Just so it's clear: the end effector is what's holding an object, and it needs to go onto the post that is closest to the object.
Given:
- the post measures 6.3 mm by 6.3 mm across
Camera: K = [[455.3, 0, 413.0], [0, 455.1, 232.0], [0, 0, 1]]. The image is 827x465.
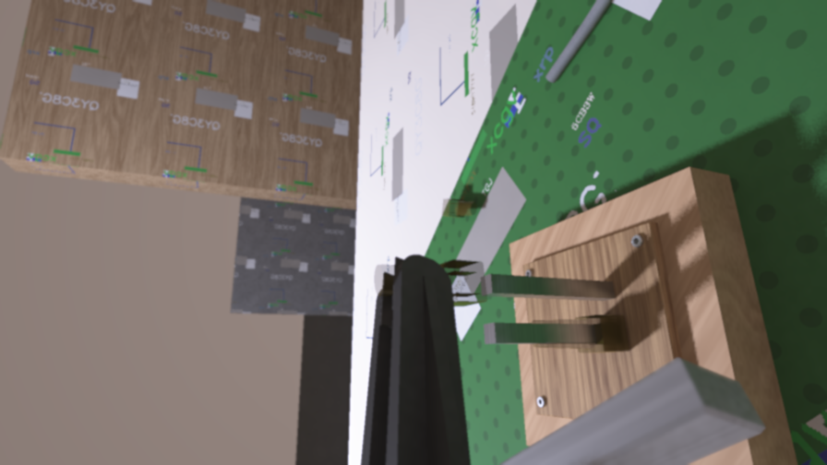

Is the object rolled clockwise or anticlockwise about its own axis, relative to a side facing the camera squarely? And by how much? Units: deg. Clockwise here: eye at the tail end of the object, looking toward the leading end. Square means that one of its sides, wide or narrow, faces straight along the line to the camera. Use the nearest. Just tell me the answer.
Anticlockwise, 13°
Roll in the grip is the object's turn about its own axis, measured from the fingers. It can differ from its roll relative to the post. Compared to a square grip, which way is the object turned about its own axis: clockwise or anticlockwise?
Clockwise
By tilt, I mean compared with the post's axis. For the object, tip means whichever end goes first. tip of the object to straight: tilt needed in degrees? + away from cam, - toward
-12°
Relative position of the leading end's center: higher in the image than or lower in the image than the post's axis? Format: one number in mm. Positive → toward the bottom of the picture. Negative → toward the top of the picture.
0
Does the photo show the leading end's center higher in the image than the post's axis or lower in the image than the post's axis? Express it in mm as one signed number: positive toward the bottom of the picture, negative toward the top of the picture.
0
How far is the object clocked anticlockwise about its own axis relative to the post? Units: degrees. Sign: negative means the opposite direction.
2
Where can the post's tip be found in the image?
(486, 284)
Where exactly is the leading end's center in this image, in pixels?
(472, 284)
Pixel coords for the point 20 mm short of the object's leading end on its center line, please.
(421, 282)
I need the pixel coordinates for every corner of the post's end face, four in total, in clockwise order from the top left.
(480, 277), (490, 273), (492, 293), (481, 295)
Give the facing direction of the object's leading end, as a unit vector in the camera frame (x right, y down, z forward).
[0.82, 0.10, 0.57]
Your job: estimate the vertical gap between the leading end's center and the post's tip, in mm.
6 mm
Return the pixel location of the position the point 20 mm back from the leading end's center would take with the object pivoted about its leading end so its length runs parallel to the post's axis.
(414, 281)
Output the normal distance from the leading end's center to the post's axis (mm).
1 mm
